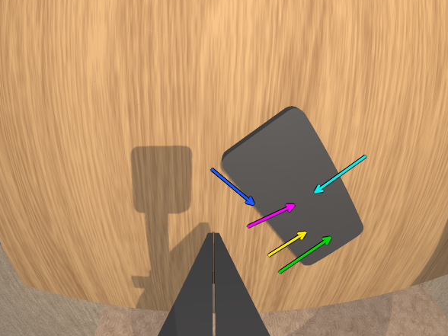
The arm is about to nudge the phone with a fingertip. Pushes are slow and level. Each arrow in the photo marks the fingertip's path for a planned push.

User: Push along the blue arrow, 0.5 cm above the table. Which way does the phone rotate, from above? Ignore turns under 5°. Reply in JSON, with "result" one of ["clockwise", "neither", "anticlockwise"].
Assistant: {"result": "neither"}
